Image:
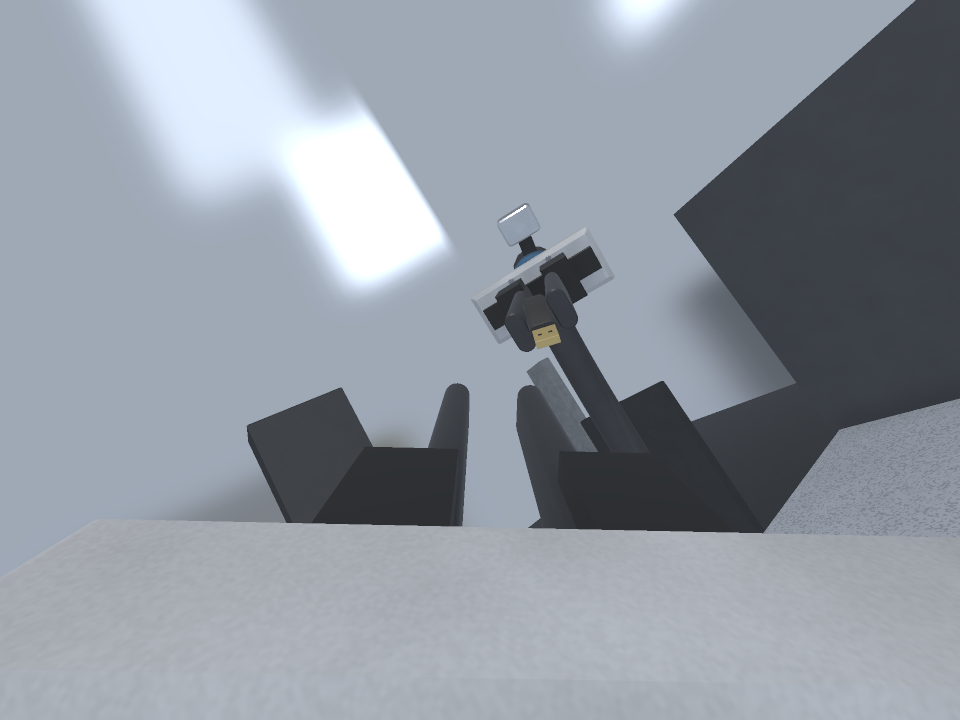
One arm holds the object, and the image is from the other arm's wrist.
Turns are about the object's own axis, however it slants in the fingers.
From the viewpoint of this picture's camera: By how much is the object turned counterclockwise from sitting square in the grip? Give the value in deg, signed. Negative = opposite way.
-14
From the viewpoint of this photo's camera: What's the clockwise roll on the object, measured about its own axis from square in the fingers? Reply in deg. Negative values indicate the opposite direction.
14
